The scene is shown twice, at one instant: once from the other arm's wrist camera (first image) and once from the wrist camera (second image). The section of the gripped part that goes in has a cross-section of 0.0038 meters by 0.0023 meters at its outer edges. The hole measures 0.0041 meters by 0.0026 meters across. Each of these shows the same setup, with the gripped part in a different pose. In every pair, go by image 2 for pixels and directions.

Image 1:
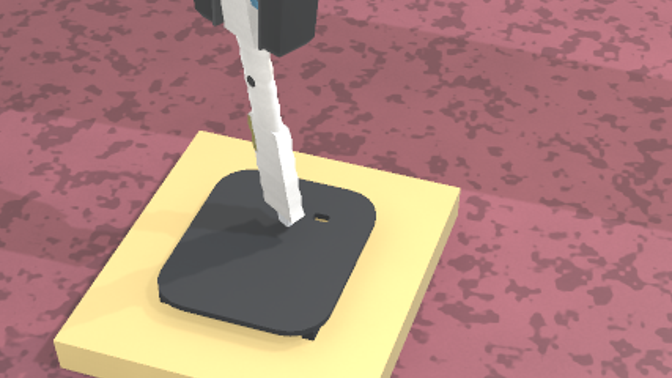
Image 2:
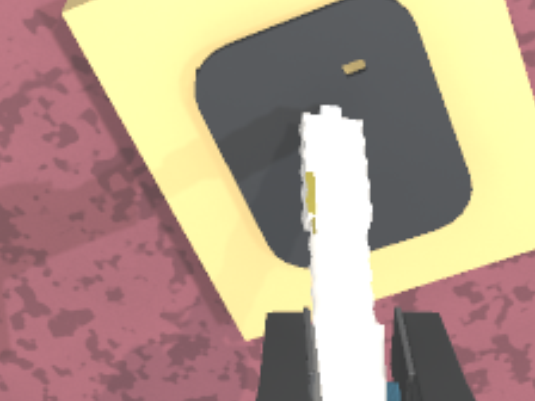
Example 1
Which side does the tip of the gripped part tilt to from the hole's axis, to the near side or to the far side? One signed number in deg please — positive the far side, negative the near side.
-8

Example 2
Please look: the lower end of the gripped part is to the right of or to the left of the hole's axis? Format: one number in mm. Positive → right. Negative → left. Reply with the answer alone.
-6

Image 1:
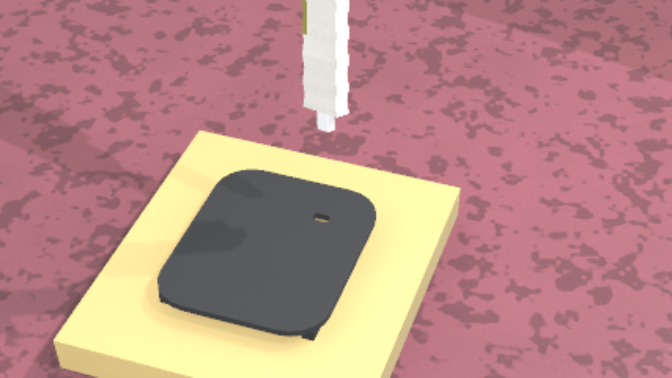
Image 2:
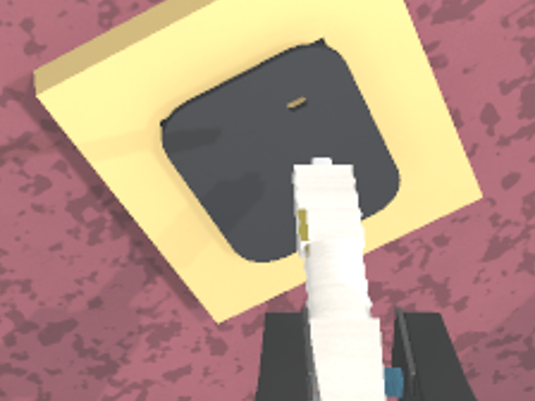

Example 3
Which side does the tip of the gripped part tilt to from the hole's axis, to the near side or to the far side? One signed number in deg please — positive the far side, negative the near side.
16

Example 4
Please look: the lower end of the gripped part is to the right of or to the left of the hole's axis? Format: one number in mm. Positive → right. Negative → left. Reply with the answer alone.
0

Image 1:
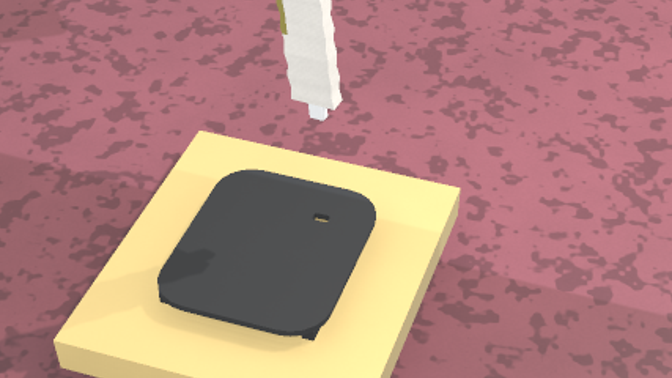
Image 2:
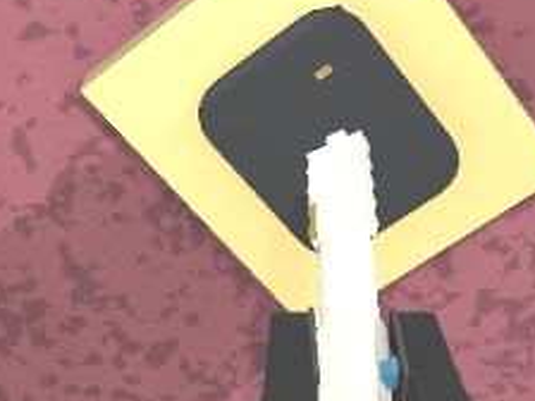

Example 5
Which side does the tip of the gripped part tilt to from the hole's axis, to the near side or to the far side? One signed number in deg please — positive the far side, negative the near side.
-5

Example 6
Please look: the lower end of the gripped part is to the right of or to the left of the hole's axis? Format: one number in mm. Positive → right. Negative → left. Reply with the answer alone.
1

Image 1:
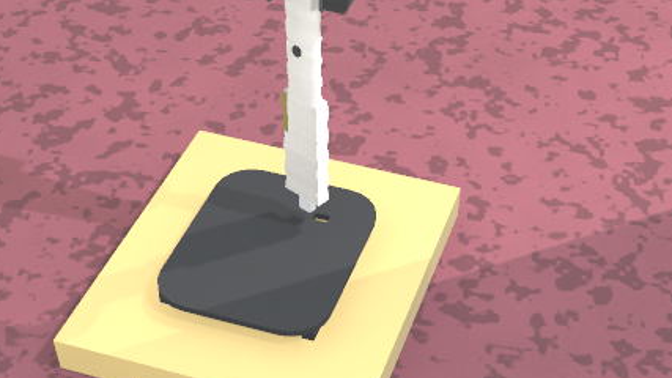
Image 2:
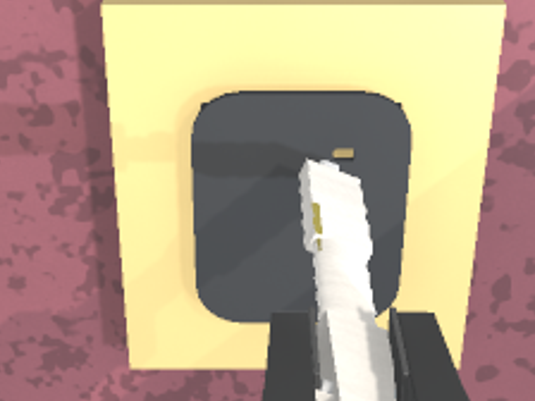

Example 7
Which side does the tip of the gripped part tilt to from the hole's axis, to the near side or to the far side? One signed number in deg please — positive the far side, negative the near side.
1

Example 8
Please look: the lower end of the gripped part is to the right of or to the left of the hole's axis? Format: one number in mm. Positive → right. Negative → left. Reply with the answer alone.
-3

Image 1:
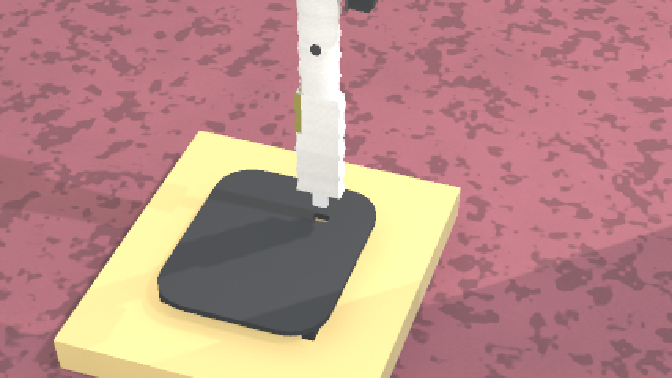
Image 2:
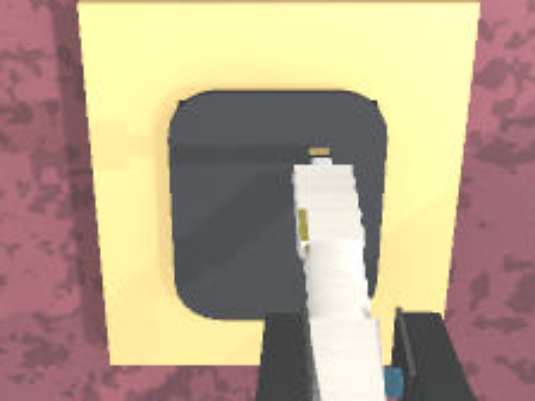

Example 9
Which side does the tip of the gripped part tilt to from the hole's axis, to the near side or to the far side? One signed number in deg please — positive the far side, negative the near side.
0

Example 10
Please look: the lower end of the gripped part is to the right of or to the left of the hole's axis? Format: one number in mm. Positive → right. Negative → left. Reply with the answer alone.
0

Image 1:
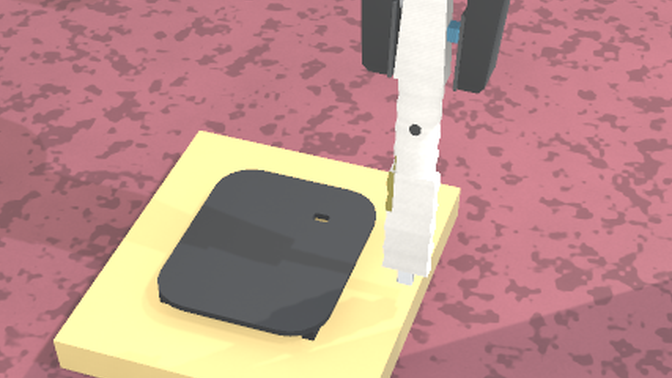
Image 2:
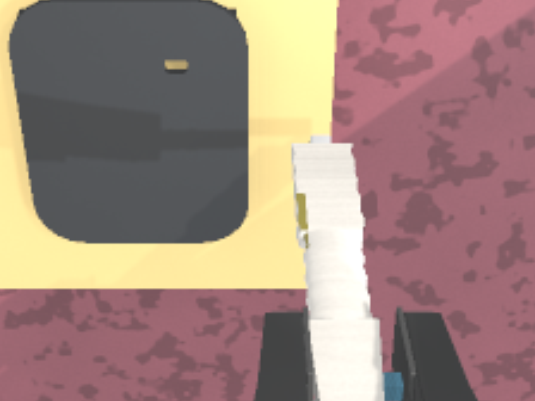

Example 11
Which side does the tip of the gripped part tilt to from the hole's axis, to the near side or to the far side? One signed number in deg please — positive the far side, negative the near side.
1

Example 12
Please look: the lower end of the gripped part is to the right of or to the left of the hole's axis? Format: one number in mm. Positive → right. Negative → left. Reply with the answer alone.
27
